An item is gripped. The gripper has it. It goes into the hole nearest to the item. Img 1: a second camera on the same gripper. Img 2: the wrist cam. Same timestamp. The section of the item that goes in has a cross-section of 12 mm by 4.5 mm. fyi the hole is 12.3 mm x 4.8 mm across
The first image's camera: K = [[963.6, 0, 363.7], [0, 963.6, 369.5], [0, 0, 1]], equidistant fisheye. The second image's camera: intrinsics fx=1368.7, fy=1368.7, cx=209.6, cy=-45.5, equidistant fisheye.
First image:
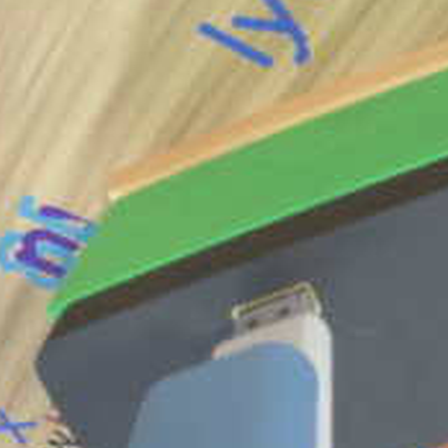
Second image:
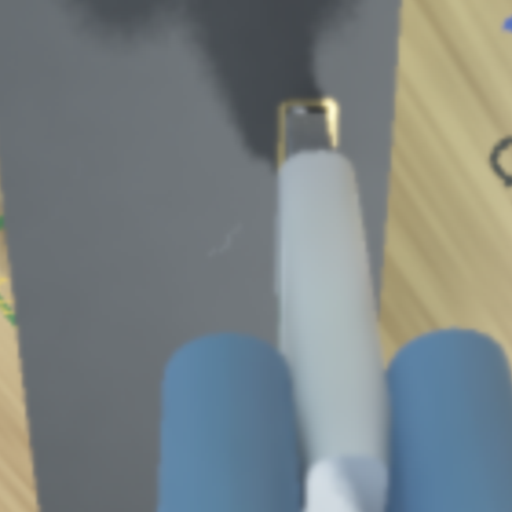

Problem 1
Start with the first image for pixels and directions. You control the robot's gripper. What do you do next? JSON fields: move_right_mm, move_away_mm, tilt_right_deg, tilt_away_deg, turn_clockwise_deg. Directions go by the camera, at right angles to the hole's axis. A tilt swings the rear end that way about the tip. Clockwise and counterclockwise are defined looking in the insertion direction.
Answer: {"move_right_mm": 0.0, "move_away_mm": 0.0, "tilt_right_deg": 0, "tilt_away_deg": 0, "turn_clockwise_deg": 0}

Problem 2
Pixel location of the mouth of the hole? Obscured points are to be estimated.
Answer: (276, 311)

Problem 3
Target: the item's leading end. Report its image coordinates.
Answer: (275, 314)

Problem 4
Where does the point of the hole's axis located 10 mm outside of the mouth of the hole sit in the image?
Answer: (272, 339)

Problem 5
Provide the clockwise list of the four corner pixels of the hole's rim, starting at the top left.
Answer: (235, 312), (305, 286), (316, 311), (247, 336)

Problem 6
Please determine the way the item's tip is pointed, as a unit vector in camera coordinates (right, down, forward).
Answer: [-0.03, -0.47, 0.88]

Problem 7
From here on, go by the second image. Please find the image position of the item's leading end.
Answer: (306, 158)

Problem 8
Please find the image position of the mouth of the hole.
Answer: (306, 153)

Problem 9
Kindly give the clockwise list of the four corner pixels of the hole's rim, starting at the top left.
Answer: (285, 105), (329, 105), (325, 198), (283, 198)

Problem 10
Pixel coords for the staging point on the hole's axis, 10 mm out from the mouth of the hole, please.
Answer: (311, 204)

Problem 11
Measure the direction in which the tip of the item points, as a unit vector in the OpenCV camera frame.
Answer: [0.00, -0.41, 0.91]

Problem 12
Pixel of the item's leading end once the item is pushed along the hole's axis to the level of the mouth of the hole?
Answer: (306, 153)

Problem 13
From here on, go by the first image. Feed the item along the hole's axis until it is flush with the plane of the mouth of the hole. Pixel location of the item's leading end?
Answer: (276, 311)
